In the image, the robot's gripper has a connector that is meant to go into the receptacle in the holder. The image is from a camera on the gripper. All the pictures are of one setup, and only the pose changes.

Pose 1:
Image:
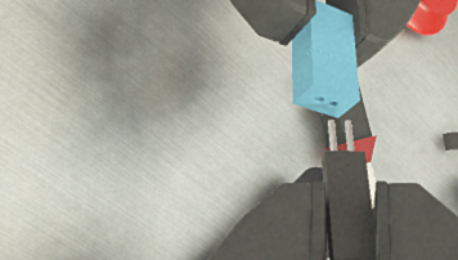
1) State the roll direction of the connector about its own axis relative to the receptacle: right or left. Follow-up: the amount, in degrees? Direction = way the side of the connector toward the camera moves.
25° left
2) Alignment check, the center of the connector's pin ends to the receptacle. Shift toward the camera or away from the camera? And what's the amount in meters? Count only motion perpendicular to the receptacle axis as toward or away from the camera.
0.0009 m toward
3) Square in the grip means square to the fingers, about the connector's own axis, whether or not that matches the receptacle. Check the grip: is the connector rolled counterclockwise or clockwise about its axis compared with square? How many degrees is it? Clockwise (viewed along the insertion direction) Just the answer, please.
11° clockwise
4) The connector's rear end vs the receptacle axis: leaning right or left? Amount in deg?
2° right
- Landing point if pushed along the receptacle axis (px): (338, 103)

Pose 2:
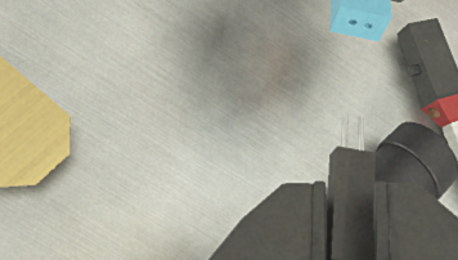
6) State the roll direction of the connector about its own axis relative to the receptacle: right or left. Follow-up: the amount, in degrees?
2° right
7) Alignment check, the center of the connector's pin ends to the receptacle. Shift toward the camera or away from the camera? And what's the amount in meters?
0.0046 m toward
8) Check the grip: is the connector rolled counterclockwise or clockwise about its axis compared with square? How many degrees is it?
20° clockwise
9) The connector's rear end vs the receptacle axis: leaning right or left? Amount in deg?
2° left
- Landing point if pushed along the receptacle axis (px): (352, 38)

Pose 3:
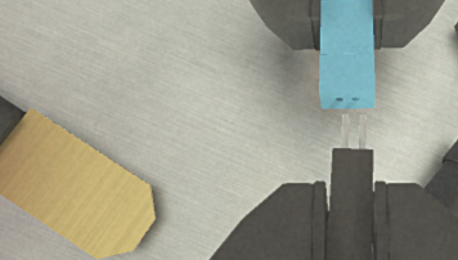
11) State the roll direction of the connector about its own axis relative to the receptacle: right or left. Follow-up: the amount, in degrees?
1° right
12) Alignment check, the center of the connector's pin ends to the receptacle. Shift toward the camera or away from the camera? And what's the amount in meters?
0.0032 m away
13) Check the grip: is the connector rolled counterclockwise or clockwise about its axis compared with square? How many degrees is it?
0°
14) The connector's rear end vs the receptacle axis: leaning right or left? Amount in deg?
3° left
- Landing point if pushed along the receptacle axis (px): (354, 92)

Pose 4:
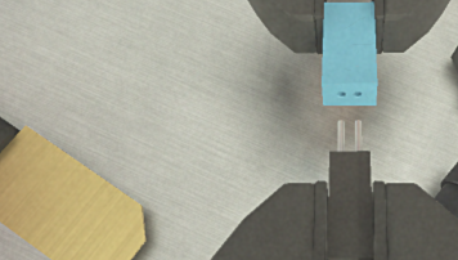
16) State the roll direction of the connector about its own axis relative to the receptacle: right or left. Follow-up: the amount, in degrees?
0°
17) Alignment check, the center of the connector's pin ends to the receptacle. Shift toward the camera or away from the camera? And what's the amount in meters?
0.0000 m
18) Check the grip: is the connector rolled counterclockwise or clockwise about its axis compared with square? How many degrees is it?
0°
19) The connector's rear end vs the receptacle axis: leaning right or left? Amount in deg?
0°
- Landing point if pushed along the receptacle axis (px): (349, 94)
